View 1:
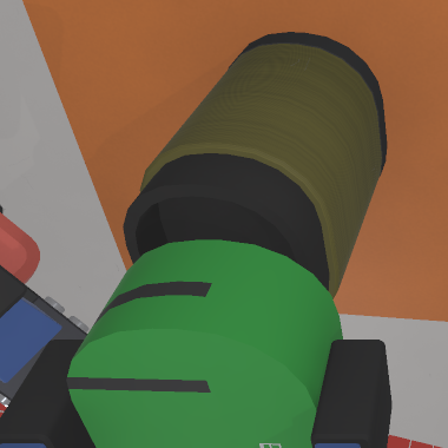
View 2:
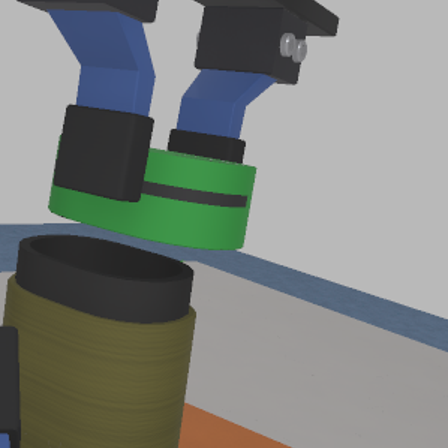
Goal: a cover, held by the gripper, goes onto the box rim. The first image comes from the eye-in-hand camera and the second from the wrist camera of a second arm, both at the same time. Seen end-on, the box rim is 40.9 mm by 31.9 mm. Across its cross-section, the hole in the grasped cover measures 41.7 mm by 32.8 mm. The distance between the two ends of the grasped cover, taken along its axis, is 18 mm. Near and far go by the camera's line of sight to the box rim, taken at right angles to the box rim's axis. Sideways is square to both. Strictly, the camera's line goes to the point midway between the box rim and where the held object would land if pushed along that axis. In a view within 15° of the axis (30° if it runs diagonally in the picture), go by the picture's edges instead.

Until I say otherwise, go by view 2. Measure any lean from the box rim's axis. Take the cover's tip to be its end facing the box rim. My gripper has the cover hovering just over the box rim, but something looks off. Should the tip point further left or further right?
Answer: Further right.

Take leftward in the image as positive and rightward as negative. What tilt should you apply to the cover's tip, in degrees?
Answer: -2°
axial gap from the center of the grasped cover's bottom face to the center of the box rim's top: 7.9 mm
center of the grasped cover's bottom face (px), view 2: (142, 226)
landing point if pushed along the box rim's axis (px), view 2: (137, 260)

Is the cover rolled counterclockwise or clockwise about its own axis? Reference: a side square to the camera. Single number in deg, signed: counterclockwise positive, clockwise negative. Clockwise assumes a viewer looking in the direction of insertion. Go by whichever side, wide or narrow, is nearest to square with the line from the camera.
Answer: -30

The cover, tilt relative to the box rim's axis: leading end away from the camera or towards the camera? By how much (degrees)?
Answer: towards, 3°

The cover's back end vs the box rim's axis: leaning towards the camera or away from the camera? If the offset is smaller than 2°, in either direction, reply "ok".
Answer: away
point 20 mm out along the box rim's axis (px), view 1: (171, 370)
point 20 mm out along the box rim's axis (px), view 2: (115, 170)
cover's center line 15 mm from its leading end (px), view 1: (209, 413)
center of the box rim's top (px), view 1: (222, 277)
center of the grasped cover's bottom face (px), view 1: (239, 337)
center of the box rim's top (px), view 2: (104, 255)
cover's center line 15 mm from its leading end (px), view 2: (152, 162)
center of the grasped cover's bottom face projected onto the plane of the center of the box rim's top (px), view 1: (255, 303)

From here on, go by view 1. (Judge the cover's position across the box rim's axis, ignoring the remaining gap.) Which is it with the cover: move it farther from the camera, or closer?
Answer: Move it closer to the camera, 2.8 mm.

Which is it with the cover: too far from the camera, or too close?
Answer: Too far from the camera, 2.8 mm.
